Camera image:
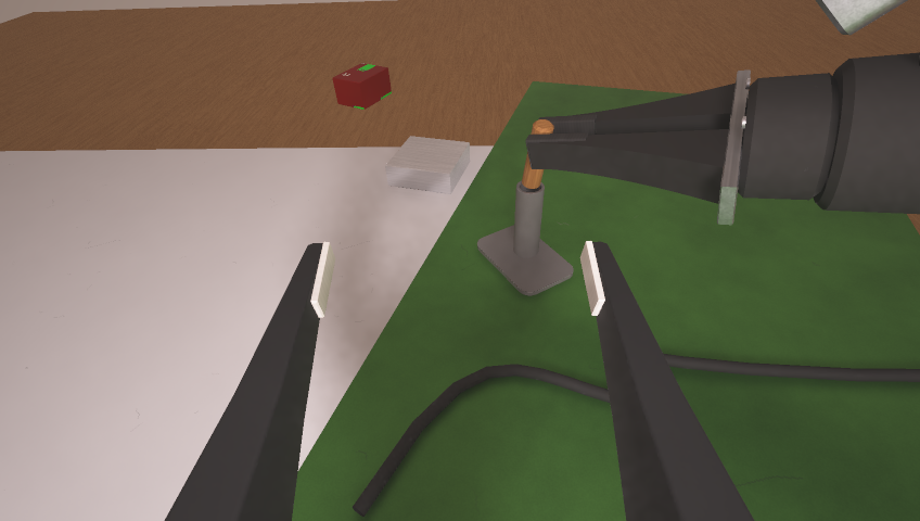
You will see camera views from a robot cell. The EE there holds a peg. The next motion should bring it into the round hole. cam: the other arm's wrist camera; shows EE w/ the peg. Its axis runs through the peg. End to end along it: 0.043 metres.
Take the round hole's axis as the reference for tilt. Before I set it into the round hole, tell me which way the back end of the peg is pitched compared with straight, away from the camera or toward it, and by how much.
Toward the camera by 9°
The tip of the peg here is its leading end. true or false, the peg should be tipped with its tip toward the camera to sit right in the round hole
true
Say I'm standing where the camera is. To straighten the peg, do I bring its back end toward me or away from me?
Away
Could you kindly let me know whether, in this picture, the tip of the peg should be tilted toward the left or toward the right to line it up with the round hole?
The tip should be tilted toward the right.
